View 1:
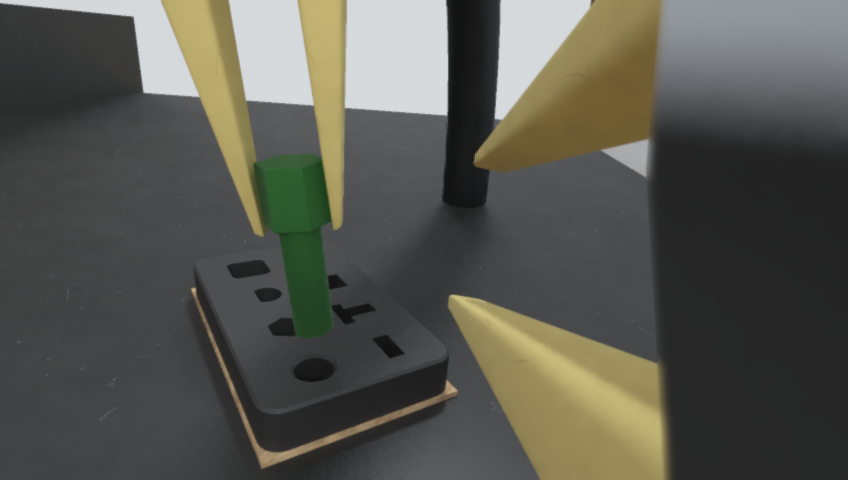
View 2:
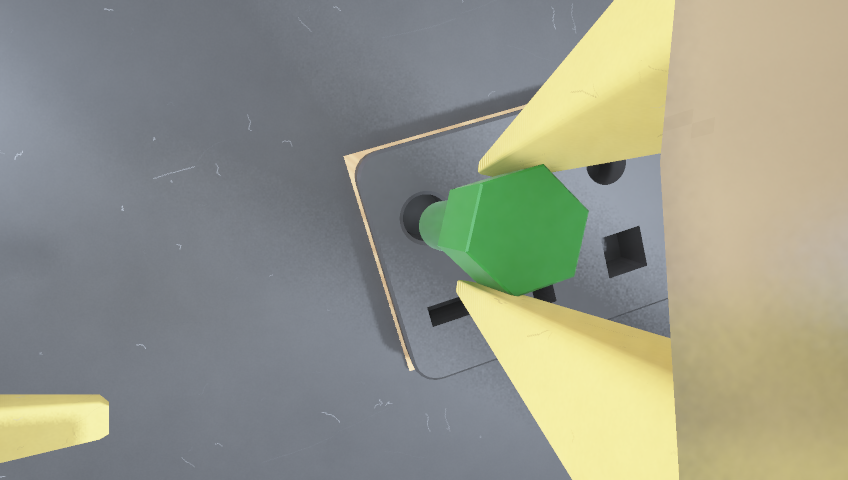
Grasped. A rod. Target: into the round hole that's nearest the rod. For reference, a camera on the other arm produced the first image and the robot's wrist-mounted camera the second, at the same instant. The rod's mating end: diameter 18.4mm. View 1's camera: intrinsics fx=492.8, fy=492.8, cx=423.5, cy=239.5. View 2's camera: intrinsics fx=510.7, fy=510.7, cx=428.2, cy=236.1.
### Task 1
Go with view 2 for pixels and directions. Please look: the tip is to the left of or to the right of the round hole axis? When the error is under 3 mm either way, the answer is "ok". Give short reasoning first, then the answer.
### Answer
Tip at [443, 225], round hole at [426, 218]
Gap along the axis ≈ 21.4 mm
Pushed straight in, it lands at [432, 219]
Its miss has a component of 5.2 px to the right
Scale that way ≈ 2.37 px/mm
Offset = 5.2 / 2.37 = 2.2 mm
=> ok
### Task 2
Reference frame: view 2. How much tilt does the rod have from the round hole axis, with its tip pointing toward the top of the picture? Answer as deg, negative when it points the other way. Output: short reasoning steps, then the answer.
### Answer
Tip at [443, 225]
50 mm back along its center line: [484, 228]
If it were straight, that would be at [481, 248]
The difference has a component of 20.2 px toward the top of the picture
At about 3.53 px/mm, that's 20.2 / 3.53 = 5.7 mm
Its rear end leans asin(5.7 / 50) = 7° that way, so its tip points toward the bottom of the picture
=> -7
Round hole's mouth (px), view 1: [314, 367]
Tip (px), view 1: [314, 327]
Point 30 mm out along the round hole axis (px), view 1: [313, 314]
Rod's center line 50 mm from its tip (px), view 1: [299, 230]
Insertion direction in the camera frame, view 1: [-0.07, 0.93, 0.37]
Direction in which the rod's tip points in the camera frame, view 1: [0.04, 0.93, 0.38]
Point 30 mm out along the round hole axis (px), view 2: [442, 227]
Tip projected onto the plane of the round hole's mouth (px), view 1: [314, 364]
